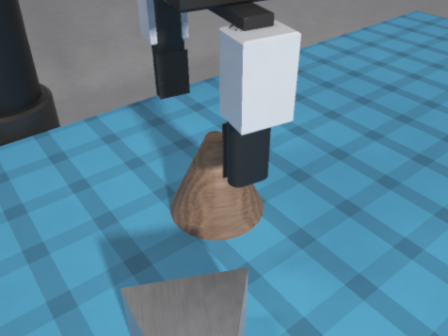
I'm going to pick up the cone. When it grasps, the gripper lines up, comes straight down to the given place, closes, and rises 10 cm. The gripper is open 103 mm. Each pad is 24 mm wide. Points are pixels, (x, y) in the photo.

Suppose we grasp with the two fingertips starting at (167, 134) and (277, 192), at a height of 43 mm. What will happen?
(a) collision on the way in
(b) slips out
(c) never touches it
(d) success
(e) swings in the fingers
d
